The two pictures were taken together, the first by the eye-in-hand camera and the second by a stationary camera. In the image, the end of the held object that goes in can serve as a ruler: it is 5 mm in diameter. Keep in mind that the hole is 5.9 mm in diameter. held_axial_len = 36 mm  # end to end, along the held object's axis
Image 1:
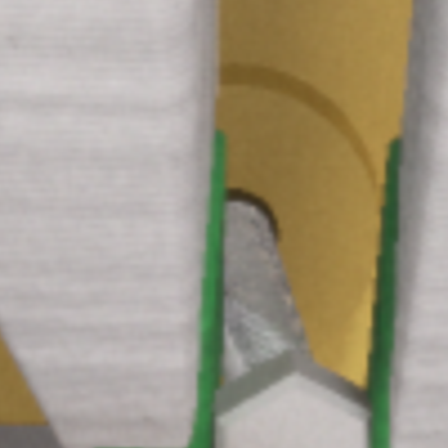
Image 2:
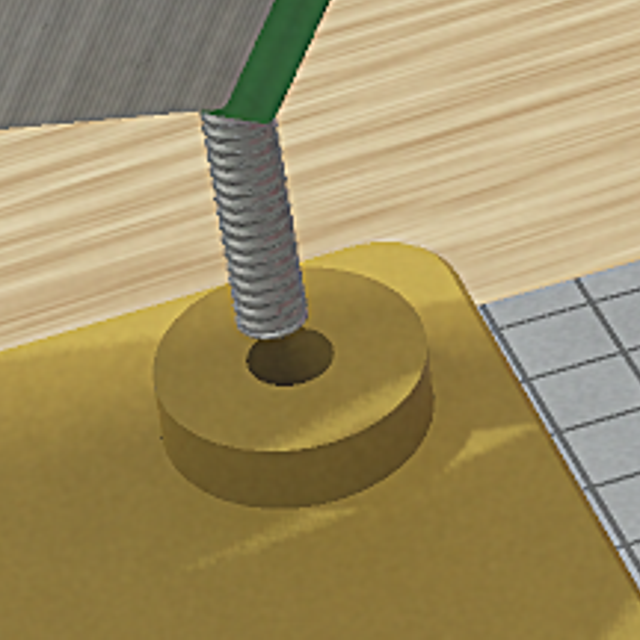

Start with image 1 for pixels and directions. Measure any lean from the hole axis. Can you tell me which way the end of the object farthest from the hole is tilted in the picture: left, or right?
Right
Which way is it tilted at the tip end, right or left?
left
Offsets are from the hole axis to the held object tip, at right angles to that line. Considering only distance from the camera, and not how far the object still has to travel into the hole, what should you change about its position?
Move it farther from the camera
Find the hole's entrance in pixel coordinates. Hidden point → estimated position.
(232, 235)
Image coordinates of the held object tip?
(231, 238)
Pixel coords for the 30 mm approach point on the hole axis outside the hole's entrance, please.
(209, 407)
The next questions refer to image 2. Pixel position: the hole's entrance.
(290, 356)
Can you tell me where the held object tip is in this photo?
(272, 320)
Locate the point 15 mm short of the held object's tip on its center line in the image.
(240, 131)
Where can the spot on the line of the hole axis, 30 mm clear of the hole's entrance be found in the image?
(242, 1)
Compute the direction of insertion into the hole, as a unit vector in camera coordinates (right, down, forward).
[0.04, 0.83, 0.55]
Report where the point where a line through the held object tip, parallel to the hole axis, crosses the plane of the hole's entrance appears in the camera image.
(278, 359)
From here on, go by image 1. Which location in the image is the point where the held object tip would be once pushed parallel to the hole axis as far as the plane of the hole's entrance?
(233, 222)
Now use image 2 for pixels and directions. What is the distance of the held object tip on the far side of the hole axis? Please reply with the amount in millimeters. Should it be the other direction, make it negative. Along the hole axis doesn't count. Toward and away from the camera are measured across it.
-0.1
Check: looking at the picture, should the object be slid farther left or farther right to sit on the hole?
Farther right
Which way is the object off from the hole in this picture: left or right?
left
